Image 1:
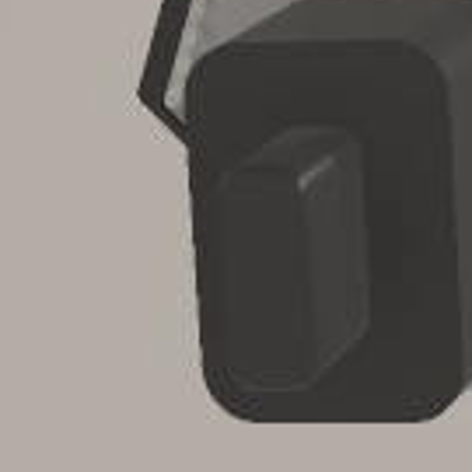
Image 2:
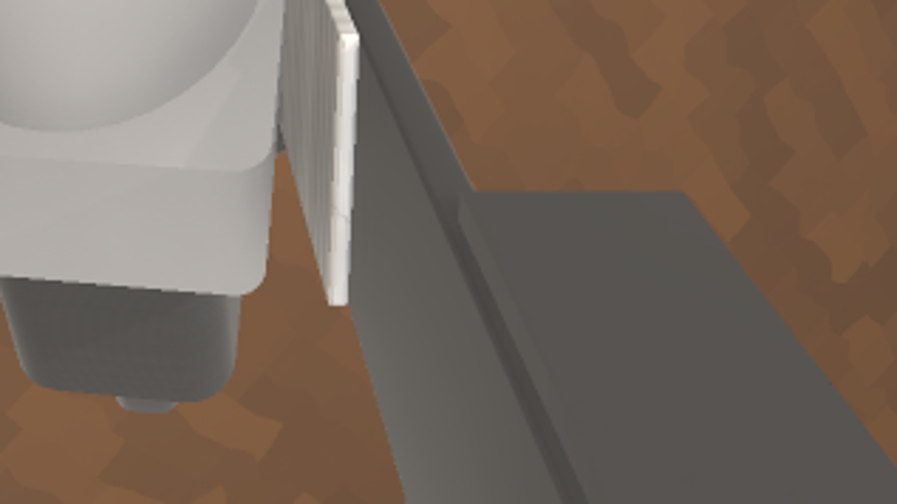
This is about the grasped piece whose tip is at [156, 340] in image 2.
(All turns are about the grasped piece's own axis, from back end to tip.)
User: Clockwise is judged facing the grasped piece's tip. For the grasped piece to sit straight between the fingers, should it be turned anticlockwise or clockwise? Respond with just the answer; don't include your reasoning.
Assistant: Clockwise
